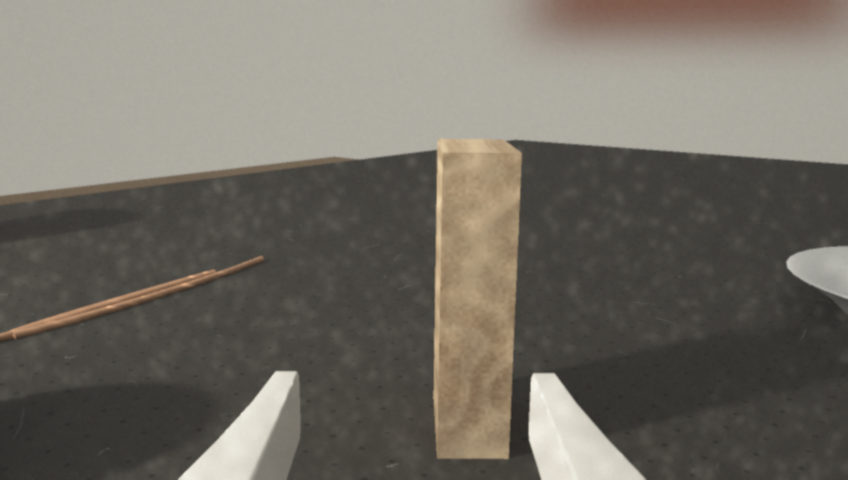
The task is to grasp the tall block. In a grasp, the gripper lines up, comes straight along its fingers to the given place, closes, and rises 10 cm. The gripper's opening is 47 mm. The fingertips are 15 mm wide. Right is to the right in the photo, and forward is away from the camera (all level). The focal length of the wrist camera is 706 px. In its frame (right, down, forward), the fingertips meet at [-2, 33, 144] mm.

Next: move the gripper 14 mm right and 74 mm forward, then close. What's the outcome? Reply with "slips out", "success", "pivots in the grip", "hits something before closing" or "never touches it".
success

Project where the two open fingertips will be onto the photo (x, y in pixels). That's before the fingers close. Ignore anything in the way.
[387, 292] and [540, 293]

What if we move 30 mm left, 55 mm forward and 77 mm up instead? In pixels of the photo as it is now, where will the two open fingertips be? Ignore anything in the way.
[211, 24] and [396, 27]
